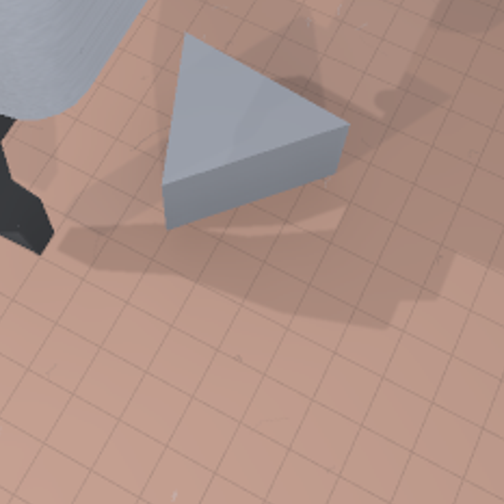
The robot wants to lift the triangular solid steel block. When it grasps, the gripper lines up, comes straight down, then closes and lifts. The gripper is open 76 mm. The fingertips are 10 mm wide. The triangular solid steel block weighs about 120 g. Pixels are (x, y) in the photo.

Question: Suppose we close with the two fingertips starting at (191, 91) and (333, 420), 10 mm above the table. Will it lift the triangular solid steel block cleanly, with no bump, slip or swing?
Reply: No.
